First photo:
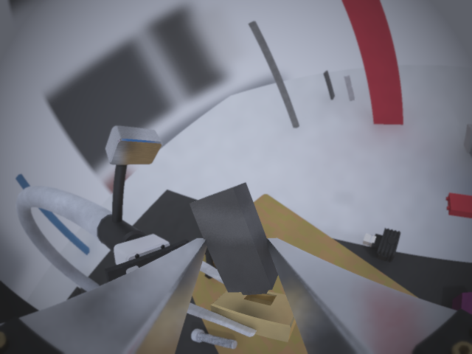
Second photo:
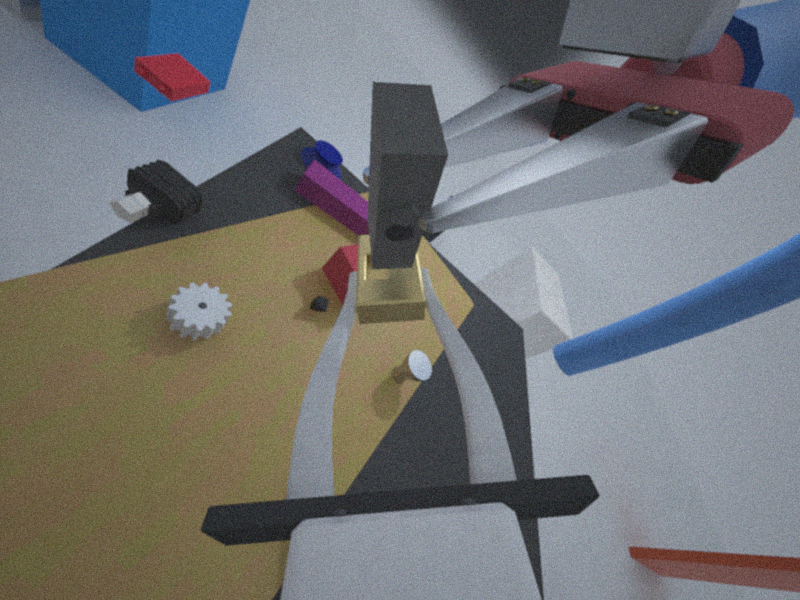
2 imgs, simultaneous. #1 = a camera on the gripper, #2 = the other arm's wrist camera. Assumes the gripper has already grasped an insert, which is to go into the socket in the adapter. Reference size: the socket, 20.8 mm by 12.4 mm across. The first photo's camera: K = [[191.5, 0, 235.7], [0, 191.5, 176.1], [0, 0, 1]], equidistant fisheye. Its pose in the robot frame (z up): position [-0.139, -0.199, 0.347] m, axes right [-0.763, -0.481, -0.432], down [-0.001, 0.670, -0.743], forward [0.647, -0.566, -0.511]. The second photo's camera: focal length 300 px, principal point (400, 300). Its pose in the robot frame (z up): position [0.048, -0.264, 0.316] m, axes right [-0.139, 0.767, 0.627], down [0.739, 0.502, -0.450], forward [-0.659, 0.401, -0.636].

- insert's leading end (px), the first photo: (257, 290)
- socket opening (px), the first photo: (259, 297)
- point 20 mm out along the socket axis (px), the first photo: (260, 275)
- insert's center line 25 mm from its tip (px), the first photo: (244, 261)
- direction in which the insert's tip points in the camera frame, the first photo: [0.35, 0.94, -0.02]
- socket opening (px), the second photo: (377, 265)
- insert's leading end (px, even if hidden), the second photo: (387, 248)
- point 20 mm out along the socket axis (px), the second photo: (374, 235)
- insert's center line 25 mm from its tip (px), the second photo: (392, 217)
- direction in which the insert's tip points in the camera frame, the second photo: [-0.12, 0.40, 0.91]
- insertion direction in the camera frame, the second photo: [0.02, 0.67, 0.74]
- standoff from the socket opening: 11 mm
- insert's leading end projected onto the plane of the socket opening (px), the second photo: (388, 264)
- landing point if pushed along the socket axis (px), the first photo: (256, 302)
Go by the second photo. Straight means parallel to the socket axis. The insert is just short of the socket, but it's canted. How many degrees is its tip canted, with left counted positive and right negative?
+6°
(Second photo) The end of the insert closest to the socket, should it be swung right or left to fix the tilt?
It should be swung right.
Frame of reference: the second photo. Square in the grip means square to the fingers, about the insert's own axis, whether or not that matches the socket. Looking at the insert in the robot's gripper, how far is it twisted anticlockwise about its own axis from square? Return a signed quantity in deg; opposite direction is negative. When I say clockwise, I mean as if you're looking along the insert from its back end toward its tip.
-26
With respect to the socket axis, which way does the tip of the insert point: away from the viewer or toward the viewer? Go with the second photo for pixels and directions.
away
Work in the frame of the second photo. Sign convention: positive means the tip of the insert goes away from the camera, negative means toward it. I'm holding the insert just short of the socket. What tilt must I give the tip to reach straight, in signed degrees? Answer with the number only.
-19
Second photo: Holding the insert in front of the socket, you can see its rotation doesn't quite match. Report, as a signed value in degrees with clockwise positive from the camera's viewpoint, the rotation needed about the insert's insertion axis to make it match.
+4 degrees
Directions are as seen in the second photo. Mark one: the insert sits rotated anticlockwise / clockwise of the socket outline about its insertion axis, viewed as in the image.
anticlockwise
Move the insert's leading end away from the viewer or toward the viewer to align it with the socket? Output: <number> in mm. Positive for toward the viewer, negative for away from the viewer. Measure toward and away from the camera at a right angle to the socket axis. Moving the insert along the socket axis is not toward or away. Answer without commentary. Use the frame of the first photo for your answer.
-6
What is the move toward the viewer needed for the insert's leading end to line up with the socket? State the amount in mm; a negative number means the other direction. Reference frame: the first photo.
-6
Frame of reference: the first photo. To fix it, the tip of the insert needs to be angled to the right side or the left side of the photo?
It needs to be angled to the left side.
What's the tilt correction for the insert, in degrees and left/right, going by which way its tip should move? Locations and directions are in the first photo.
20° left
